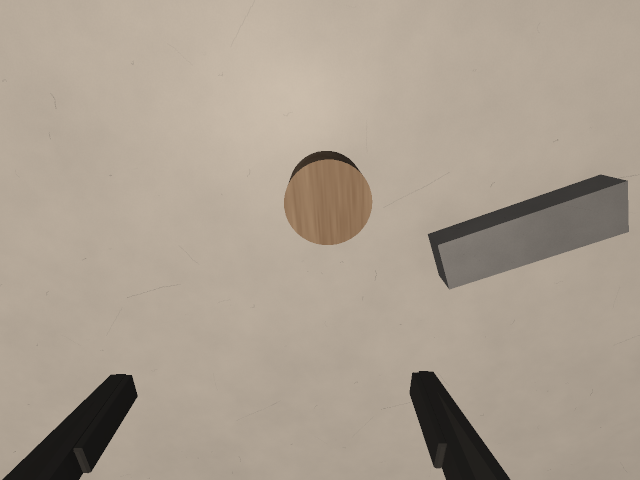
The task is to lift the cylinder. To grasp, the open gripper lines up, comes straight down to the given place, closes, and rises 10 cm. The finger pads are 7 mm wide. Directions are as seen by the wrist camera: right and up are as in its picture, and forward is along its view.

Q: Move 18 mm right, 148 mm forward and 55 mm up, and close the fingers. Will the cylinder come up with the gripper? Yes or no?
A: Yes

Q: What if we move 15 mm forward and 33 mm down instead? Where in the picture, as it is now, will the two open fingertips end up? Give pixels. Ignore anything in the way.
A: [166, 476] and [395, 473]

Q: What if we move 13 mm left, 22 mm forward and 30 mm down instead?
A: [132, 452] and [347, 449]
